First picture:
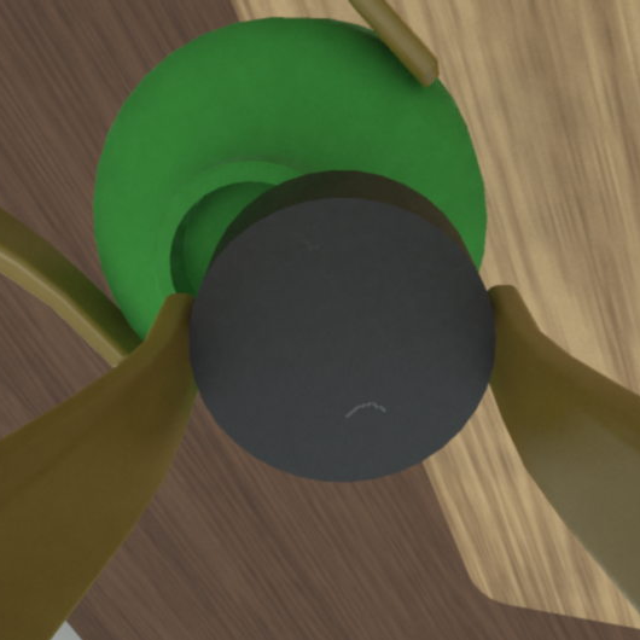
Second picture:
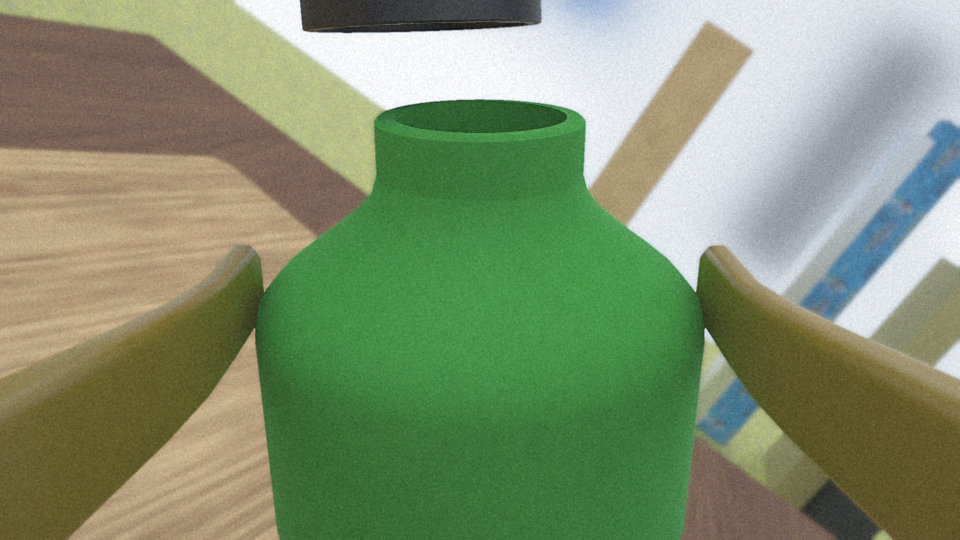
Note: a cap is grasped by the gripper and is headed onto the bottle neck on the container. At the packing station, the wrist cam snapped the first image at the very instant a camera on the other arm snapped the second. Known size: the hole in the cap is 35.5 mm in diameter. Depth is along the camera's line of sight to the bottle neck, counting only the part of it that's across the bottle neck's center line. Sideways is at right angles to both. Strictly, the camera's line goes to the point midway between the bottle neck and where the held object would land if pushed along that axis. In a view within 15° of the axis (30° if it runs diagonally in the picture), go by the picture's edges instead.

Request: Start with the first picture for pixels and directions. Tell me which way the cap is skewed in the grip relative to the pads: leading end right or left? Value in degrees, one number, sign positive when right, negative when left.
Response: 0
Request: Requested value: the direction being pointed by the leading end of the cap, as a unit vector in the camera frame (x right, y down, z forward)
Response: [0.02, -0.36, 0.93]
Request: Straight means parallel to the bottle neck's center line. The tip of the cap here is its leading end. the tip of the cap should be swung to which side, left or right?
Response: right
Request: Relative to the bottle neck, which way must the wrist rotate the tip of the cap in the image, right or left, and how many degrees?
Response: Right, 7 degrees
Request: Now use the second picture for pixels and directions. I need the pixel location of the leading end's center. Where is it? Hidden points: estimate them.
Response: [423, 28]
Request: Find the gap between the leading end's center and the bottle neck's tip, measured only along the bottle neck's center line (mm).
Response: 12.4 mm
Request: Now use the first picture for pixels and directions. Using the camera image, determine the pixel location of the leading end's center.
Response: [340, 304]
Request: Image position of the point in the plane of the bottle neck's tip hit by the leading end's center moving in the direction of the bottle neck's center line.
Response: [348, 282]
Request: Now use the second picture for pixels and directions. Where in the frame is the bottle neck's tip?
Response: [479, 115]
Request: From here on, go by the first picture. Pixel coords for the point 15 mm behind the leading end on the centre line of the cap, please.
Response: [341, 343]
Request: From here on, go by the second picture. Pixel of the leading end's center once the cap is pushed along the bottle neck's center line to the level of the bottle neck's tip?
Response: [424, 103]
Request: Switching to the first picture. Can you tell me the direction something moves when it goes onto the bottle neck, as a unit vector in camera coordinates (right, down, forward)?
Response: [0.12, -0.30, 0.95]
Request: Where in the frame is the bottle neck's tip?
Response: [254, 268]
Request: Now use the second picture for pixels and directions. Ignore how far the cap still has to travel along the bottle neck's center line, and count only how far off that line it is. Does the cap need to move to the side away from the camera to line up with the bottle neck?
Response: No
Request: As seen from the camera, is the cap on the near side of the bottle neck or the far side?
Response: far
